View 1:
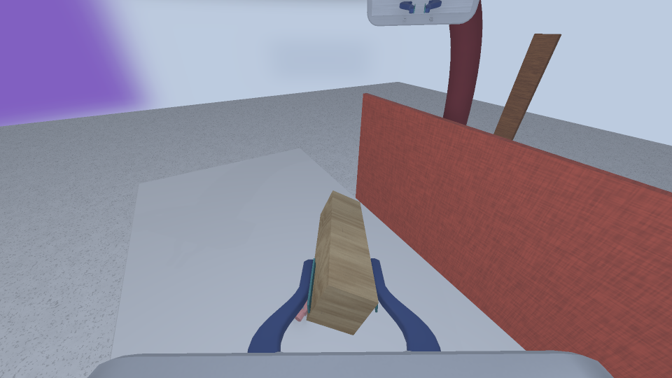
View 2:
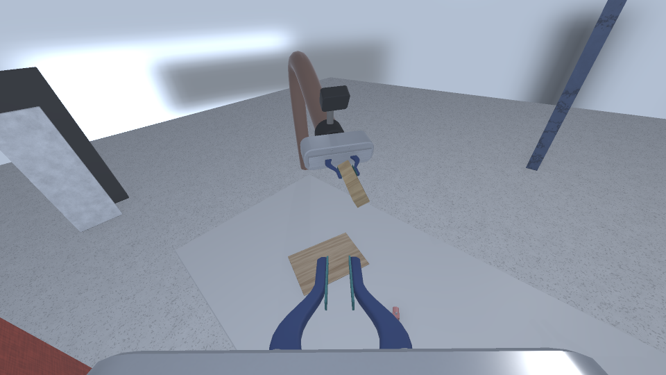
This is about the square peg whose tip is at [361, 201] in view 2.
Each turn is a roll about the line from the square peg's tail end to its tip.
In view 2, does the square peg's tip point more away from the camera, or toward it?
Toward
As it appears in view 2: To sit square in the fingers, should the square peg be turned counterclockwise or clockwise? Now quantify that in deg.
27 deg clockwise
